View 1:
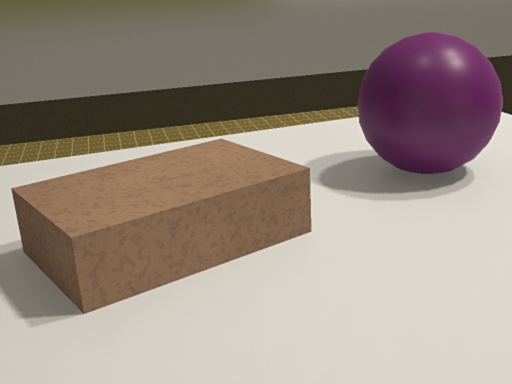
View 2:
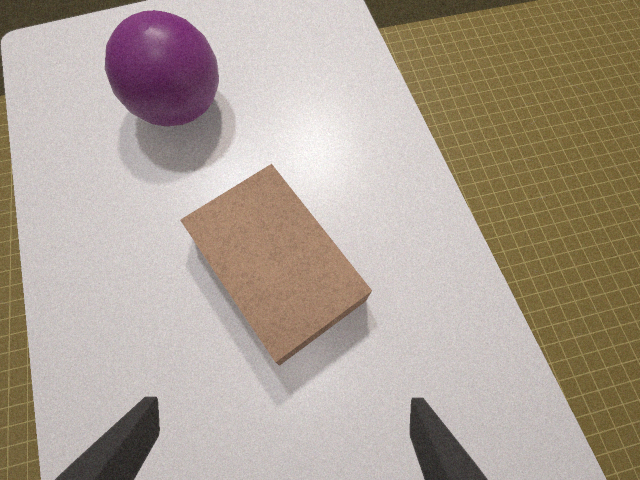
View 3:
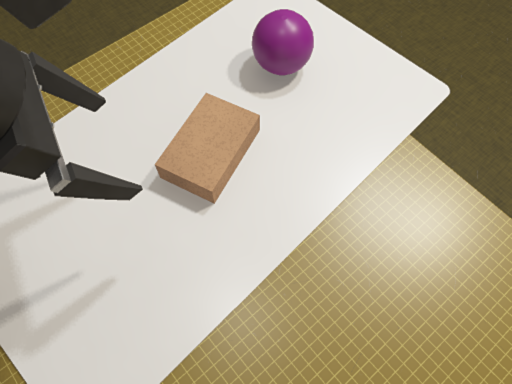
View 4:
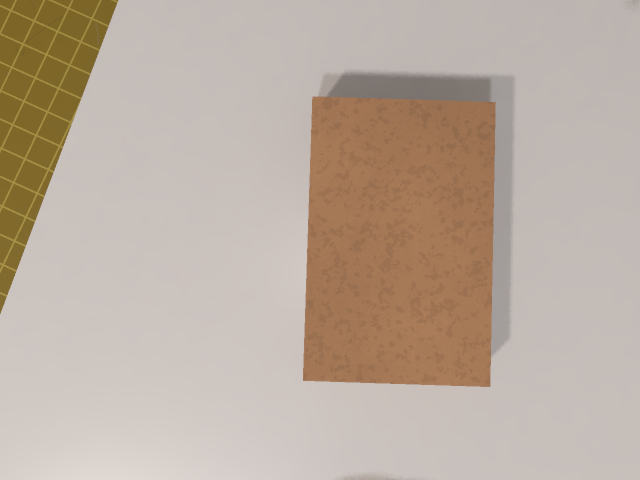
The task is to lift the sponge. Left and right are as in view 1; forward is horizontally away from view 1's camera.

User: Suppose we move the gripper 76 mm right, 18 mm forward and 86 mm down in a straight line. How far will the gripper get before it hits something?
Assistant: About 80 mm
